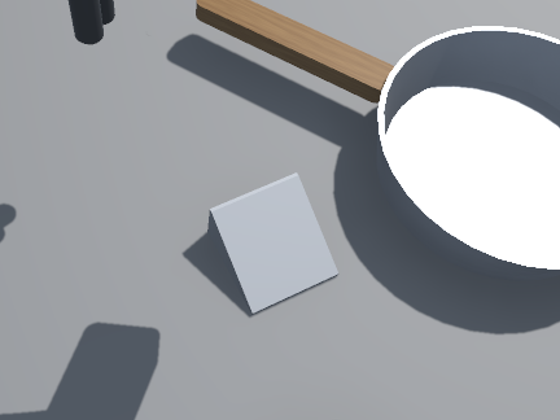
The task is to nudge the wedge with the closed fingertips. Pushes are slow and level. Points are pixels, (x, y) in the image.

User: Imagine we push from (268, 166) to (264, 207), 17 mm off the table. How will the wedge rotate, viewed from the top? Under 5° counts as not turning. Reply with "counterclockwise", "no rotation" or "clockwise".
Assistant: no rotation
